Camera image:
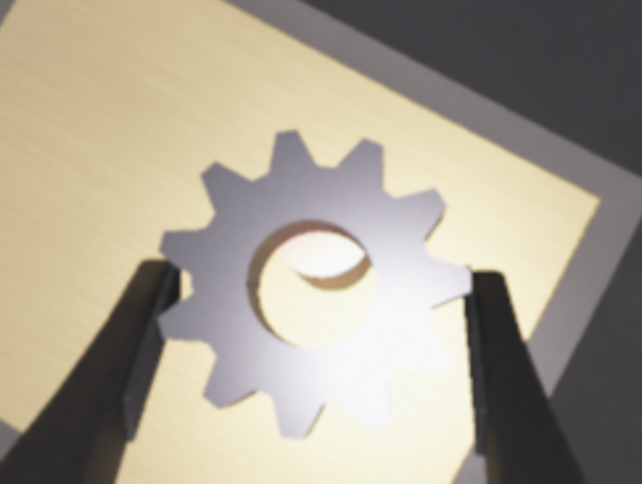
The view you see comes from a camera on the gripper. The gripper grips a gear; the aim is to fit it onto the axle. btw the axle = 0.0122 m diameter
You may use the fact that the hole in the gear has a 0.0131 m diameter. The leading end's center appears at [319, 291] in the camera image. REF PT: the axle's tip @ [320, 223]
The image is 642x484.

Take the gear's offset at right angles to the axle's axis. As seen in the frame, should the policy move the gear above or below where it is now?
Above

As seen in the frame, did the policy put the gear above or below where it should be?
Below

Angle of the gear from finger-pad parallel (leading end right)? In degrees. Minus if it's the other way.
1

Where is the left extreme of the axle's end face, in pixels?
[267, 222]

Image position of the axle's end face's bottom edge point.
[320, 275]

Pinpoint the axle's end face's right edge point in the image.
[373, 223]

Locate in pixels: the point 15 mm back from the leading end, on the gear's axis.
[311, 284]

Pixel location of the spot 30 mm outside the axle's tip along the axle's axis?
[307, 193]

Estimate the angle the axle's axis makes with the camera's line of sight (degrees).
6°

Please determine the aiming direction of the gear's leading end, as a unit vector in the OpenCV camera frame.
[0.01, 0.30, 0.95]

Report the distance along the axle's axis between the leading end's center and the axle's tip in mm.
Can't tell exactly when looking along the axis: roughly 0 to 10 mm. A side view would help.

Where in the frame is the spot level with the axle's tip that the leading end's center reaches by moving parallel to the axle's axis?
[320, 292]

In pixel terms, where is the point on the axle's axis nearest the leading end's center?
[319, 220]

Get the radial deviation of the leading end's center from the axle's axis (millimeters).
8 mm
